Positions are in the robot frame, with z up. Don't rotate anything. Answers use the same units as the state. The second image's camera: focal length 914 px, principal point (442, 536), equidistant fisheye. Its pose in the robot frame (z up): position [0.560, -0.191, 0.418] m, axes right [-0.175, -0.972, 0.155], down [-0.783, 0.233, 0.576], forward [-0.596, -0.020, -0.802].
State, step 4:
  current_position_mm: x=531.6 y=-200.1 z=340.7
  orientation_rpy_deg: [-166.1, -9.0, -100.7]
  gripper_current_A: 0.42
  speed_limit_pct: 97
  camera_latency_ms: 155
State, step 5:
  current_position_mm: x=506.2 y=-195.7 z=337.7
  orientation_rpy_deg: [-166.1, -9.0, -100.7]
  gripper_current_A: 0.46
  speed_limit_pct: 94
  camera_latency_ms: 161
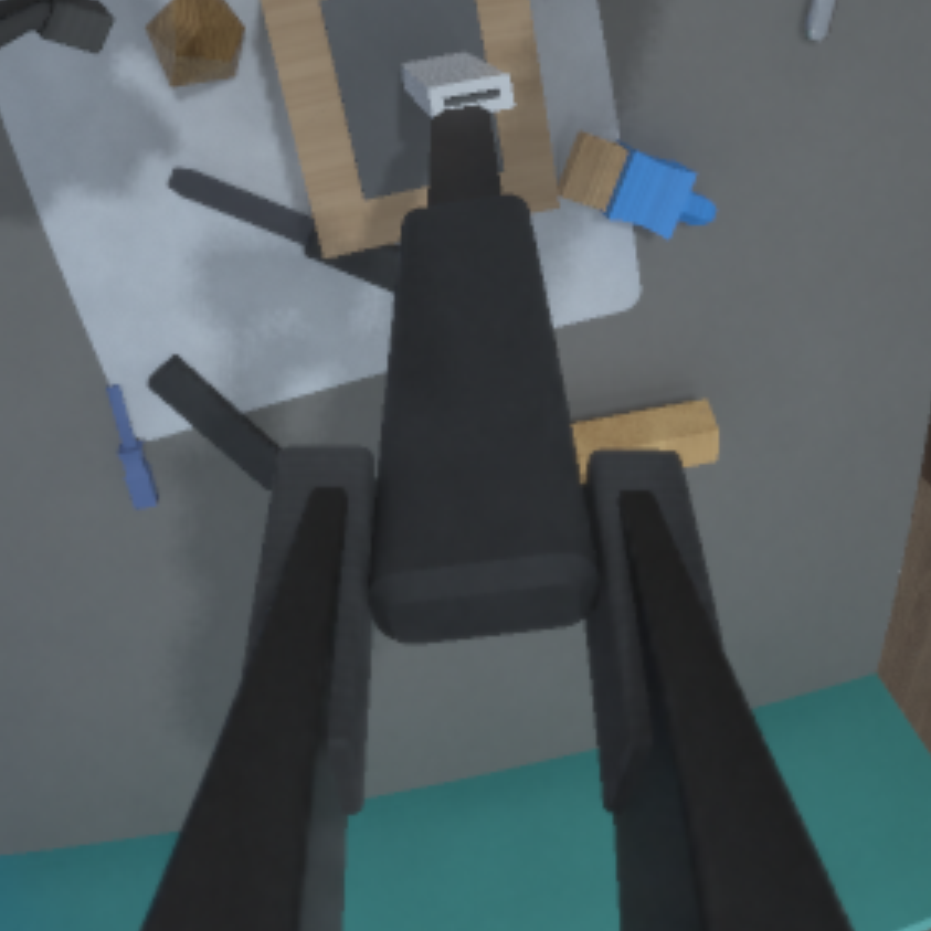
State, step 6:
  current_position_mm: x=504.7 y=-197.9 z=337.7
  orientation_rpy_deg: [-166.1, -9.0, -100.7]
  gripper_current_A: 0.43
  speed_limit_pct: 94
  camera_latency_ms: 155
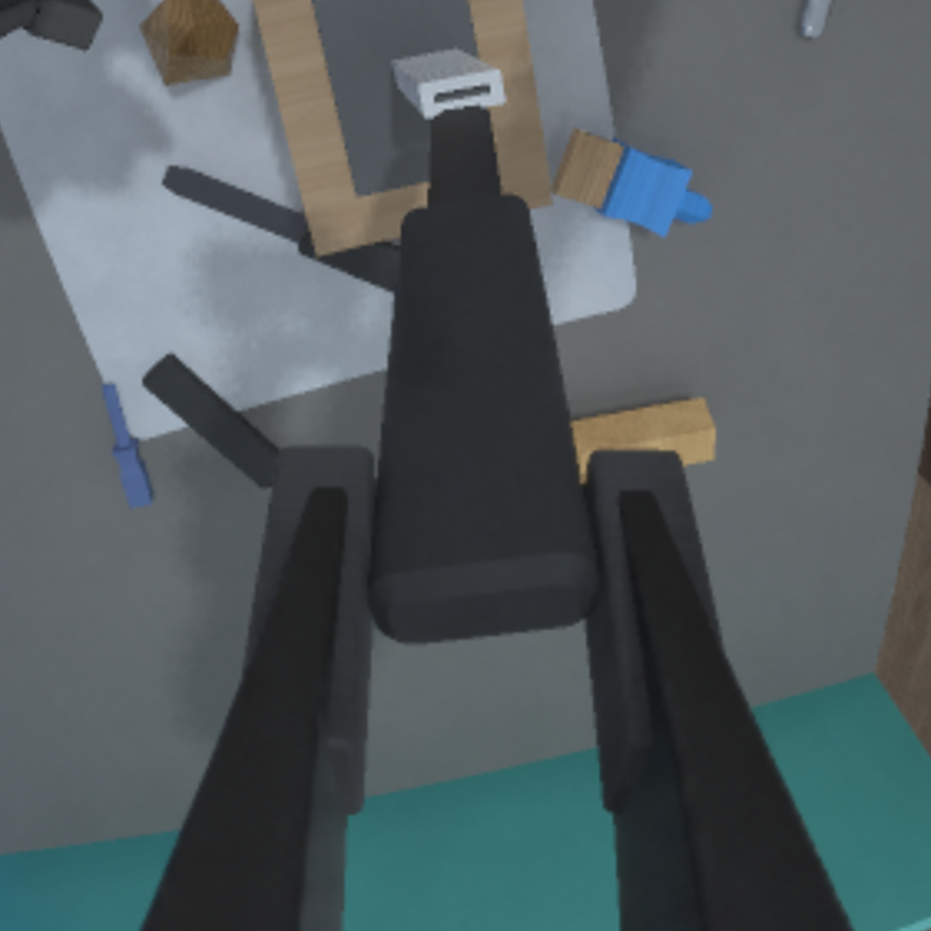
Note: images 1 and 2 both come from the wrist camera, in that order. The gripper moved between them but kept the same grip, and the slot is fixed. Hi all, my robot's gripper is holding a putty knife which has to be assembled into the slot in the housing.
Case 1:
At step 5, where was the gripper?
x=506.2 y=-195.7 z=337.7
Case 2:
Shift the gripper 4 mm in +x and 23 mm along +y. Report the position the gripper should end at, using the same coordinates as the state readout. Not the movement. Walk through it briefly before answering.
Now at x=504.7 y=-197.9 z=337.7
Move by x=4.0 y=23.0 z=0.0
x: 504.7 + 4.0 = 508.7
y: -197.9 + 23.0 = -174.9
z: 337.7 + 0.0 = 337.7
Answer: x=508.7 y=-174.9 z=337.7
